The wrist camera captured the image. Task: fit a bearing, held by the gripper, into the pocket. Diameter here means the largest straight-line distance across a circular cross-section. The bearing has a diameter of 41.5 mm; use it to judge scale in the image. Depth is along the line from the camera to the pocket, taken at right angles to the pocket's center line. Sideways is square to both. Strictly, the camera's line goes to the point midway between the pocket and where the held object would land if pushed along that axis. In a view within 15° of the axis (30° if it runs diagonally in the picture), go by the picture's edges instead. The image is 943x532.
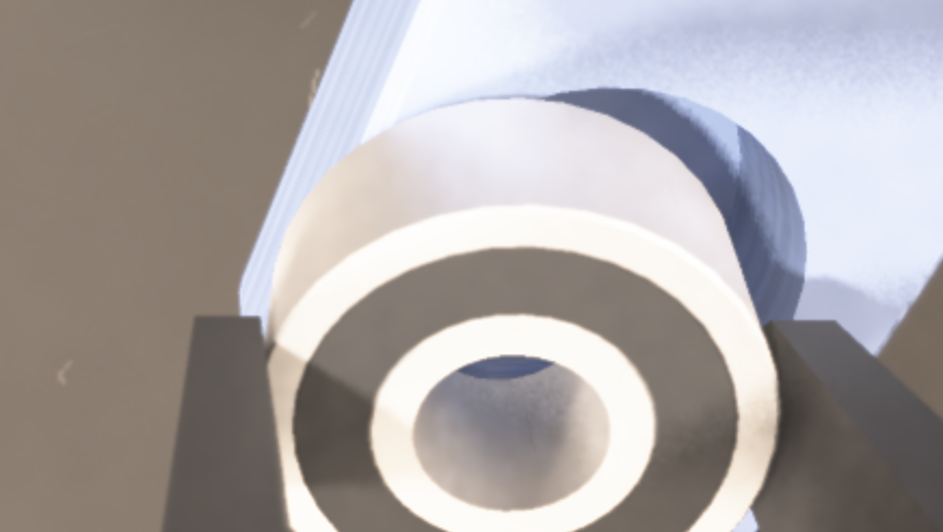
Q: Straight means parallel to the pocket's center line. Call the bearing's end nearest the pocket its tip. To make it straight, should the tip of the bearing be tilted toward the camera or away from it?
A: The tip should be tilted 4° toward the camera.
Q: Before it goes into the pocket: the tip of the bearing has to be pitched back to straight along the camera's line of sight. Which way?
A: Toward the lens
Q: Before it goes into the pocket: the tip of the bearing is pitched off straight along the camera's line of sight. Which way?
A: Away from the lens
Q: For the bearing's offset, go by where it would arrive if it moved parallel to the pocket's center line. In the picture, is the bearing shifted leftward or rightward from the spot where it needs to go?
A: It's shifted leftward.
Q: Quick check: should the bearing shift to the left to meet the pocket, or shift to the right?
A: It should shift to the right.
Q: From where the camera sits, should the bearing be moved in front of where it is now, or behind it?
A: behind
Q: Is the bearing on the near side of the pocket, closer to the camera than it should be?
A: Yes
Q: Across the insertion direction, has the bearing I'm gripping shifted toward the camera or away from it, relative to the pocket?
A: It has shifted toward the camera.
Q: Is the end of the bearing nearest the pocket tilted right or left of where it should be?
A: right
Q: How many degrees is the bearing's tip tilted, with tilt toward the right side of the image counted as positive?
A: 7°
